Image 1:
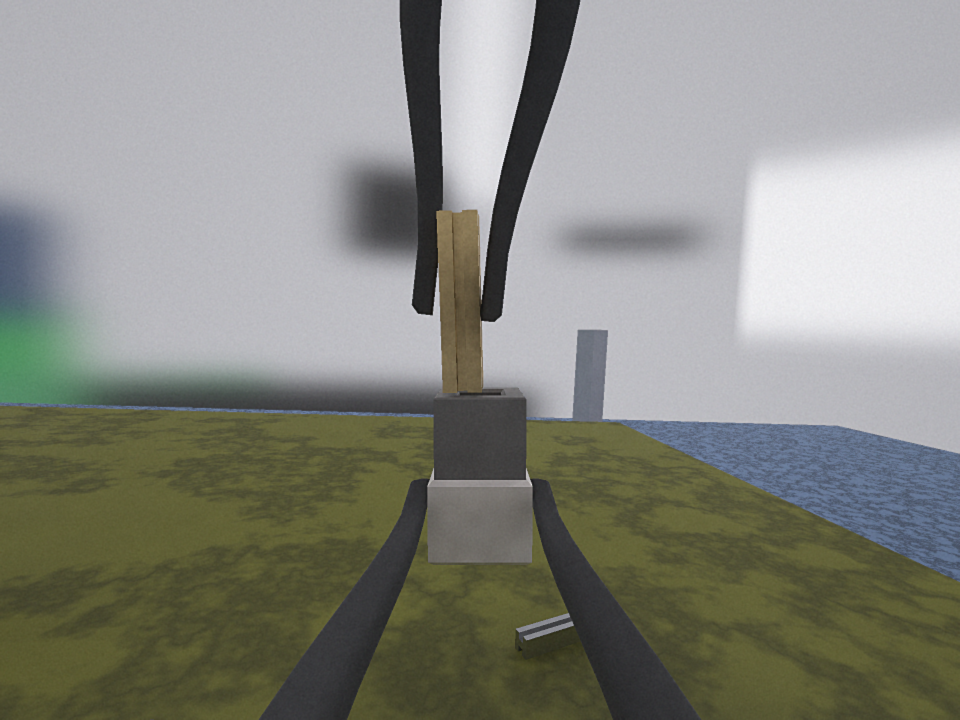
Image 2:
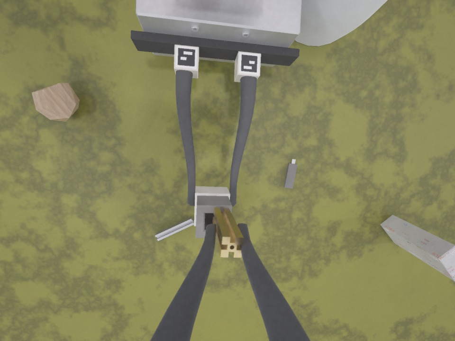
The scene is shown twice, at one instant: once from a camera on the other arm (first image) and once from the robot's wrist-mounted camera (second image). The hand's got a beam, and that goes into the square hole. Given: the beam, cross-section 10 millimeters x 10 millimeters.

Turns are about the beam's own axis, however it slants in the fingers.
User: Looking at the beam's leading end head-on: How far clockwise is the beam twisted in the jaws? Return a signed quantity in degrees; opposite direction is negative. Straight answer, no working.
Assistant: -7
